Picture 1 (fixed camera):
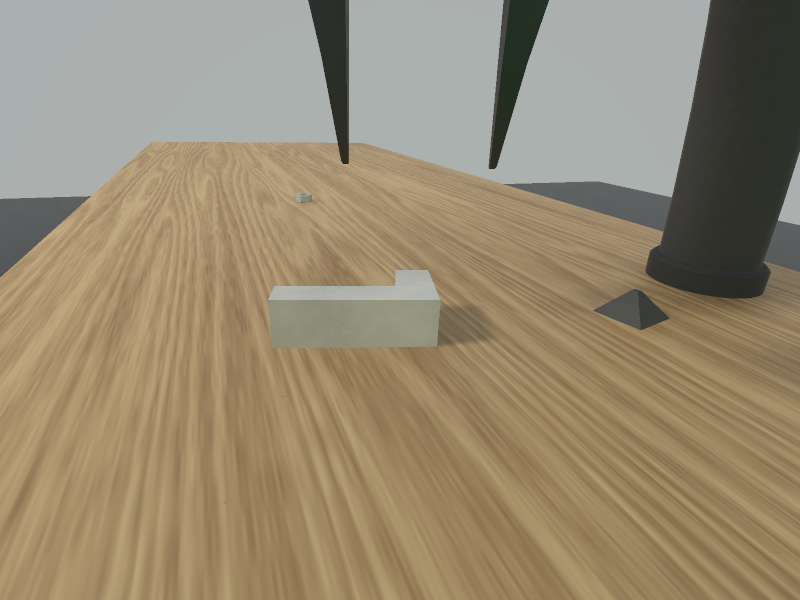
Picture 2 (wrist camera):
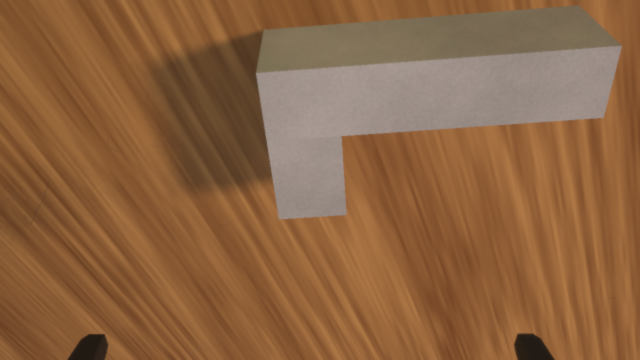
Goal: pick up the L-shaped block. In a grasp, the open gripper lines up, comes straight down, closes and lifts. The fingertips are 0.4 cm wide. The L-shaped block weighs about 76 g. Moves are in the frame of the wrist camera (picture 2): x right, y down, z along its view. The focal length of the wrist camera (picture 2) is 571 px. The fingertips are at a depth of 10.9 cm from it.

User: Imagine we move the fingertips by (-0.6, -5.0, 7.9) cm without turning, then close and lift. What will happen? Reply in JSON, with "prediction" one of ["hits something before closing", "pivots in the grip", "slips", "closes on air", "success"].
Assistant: {"prediction": "success"}

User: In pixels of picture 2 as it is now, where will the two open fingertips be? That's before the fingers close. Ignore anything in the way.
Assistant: (178, 120) and (414, 121)

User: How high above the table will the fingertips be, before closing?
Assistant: 0.8 cm

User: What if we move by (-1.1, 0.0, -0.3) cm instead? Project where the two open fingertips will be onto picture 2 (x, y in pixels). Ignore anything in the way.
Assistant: (43, 344) and (464, 343)
